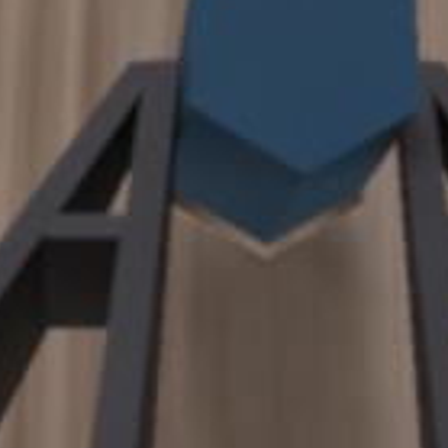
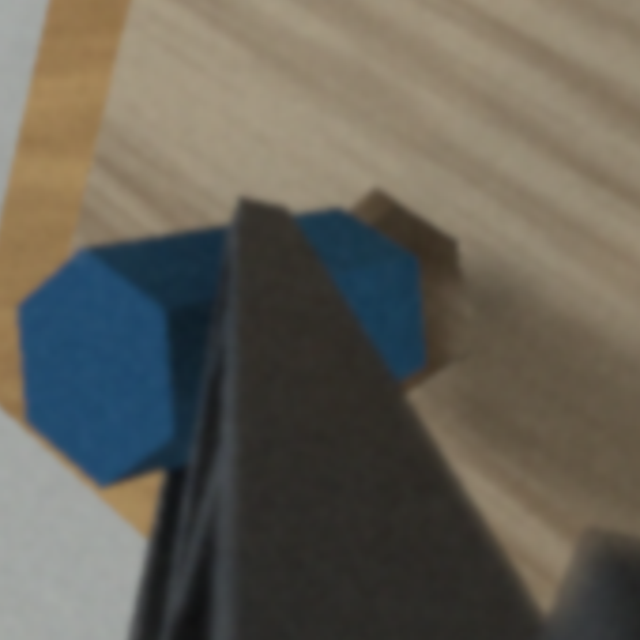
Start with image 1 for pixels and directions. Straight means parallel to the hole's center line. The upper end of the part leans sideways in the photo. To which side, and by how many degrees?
Right, 5°

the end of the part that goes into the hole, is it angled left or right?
left
